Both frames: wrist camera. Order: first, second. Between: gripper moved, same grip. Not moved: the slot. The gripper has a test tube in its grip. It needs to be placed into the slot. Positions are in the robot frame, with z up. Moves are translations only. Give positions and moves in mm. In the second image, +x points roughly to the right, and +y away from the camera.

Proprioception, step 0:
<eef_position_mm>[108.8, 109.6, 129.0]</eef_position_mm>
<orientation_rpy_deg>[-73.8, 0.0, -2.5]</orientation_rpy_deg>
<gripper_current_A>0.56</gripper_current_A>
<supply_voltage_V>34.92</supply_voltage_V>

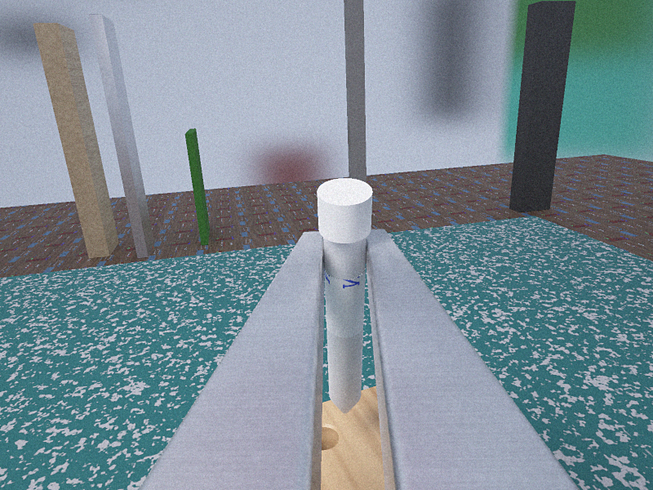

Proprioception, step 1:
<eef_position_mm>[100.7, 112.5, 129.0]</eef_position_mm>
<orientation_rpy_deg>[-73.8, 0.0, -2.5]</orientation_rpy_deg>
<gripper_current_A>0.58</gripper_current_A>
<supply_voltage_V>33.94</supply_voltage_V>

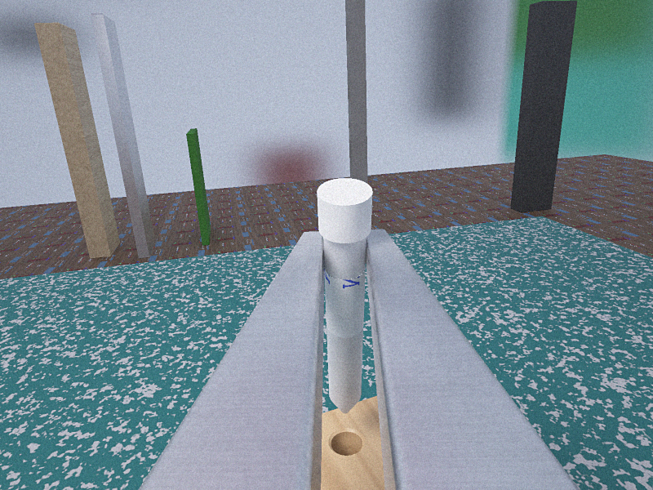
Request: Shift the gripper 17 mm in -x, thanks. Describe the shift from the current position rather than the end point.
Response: [-17.0, 0.0, 0.0]
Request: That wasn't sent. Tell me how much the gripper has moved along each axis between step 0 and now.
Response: [-8.1, 2.9, 0.0]
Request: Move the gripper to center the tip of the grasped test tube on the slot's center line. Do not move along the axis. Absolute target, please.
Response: [100.8, 110.9, 129.0]
